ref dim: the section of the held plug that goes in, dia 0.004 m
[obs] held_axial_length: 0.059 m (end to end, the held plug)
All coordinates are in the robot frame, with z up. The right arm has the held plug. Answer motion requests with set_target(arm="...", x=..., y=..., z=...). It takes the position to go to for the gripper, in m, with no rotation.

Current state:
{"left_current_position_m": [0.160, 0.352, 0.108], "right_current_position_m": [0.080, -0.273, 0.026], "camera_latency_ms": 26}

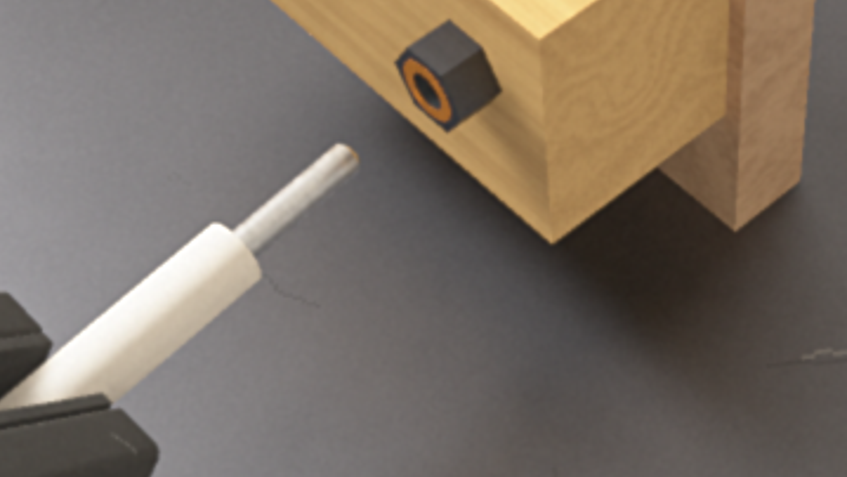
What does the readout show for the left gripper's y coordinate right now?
0.352 m
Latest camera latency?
26 ms
